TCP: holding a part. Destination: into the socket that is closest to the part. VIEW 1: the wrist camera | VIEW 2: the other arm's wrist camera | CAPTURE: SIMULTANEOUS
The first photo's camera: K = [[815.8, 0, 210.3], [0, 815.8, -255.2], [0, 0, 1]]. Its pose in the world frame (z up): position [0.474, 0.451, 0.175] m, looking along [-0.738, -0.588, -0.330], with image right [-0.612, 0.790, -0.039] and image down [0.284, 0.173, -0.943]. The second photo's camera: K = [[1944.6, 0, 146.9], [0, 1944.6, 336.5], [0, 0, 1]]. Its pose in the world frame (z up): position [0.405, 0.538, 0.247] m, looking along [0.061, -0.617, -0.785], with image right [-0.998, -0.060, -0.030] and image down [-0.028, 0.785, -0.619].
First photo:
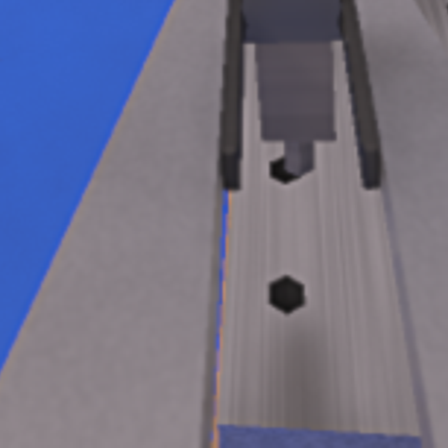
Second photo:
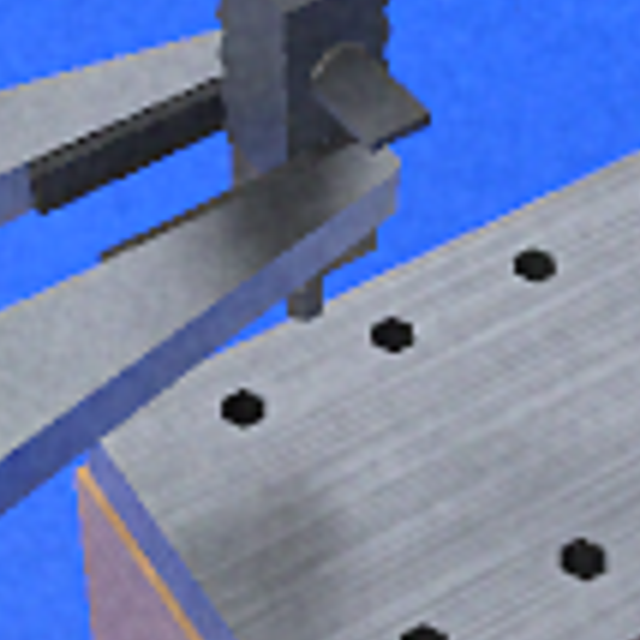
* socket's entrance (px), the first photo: x=286, y=294
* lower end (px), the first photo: x=300, y=163
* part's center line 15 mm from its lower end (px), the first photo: x=295, y=75
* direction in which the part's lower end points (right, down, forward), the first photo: [0.08, 0.94, 0.34]
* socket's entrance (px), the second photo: x=243, y=408
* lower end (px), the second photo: x=304, y=307
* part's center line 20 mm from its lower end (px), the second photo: x=303, y=176
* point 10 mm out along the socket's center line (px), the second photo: x=244, y=354
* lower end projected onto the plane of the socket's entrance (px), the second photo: x=299, y=398
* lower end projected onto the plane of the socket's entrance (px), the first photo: x=300, y=252
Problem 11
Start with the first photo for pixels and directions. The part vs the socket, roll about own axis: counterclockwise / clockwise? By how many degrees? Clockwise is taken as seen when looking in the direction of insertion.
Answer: 1 deg counterclockwise
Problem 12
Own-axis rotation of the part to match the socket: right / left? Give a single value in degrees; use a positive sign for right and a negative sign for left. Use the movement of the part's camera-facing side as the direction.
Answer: -1
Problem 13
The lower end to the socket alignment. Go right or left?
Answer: left
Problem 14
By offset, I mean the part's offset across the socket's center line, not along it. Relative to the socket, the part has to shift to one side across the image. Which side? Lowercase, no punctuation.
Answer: left
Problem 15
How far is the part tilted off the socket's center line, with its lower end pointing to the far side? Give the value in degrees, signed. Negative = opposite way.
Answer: 1
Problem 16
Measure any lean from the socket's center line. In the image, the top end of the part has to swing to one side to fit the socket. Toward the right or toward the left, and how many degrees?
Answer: Toward the right, 2°
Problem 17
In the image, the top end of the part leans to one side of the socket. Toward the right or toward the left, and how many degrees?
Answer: Toward the left, 2°
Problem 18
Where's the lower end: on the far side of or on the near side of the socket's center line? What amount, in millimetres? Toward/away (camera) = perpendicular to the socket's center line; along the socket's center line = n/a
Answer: 6 mm to the far side
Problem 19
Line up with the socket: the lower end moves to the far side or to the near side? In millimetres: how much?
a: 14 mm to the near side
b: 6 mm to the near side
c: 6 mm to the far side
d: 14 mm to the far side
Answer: b
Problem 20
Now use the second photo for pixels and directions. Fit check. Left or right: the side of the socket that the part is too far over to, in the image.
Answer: Right
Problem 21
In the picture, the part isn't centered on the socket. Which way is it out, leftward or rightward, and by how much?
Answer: Rightward, 6 mm
